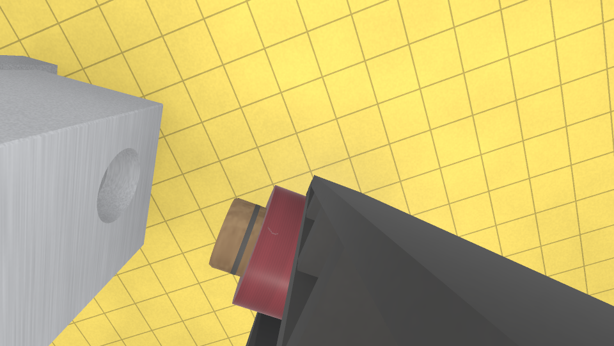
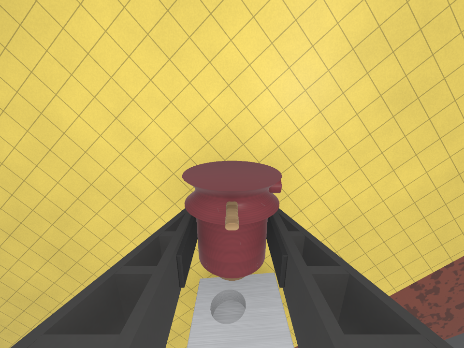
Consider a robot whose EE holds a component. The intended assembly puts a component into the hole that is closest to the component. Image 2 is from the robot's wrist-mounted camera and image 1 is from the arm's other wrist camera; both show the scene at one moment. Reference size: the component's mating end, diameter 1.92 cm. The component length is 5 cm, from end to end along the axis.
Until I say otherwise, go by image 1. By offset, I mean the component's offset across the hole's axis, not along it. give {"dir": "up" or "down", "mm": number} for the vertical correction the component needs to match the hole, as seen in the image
{"dir": "up", "mm": 5}
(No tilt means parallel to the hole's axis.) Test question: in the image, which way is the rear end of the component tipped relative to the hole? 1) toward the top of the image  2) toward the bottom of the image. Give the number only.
2
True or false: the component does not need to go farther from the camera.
True
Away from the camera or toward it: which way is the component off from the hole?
away
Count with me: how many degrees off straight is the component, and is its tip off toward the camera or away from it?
3 degrees, toward the camera.
